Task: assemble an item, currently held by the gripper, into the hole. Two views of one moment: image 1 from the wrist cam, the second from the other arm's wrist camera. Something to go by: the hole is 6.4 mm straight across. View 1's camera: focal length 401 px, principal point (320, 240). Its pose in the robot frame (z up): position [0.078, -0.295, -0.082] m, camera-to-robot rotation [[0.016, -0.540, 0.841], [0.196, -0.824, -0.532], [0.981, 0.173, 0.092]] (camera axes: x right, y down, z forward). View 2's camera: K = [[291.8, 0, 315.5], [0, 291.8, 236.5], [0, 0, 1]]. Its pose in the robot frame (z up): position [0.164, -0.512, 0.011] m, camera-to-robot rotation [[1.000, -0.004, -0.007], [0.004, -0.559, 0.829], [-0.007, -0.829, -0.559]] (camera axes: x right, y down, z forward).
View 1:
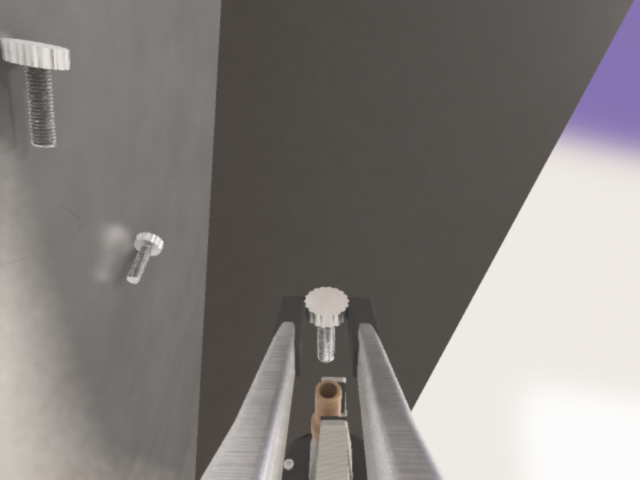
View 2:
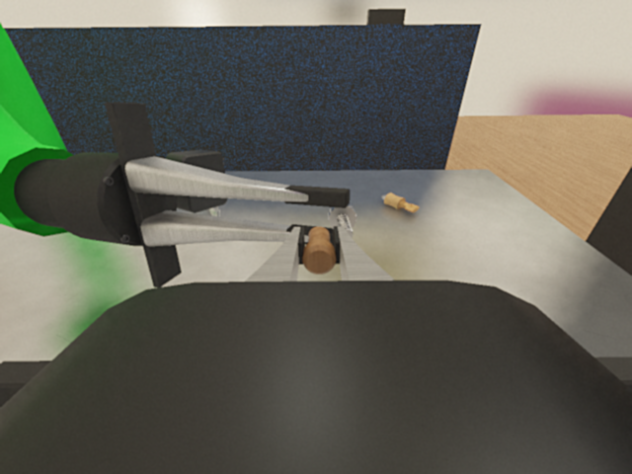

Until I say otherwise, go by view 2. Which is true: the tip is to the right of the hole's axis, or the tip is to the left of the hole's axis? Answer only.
Right
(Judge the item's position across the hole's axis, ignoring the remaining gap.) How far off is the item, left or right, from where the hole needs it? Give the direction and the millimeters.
11.8 mm right
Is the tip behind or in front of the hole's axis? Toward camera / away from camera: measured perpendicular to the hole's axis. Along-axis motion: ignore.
Behind
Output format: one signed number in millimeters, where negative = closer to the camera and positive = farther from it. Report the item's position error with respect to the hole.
2.4
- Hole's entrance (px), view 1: (328, 390)
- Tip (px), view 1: (325, 356)
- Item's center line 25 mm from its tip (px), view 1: (326, 303)
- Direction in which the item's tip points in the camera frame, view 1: [0.00, 0.84, 0.54]
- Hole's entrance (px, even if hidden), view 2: (319, 235)
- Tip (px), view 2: (346, 235)
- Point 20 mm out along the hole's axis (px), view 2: (318, 220)
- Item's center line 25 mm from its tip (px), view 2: (342, 216)
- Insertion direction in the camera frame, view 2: [-0.01, 0.39, -0.92]
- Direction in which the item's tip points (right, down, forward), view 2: [-0.01, 0.39, -0.92]
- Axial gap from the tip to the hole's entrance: 2.9 mm
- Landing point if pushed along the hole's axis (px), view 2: (347, 237)
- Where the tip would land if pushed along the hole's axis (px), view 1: (325, 361)
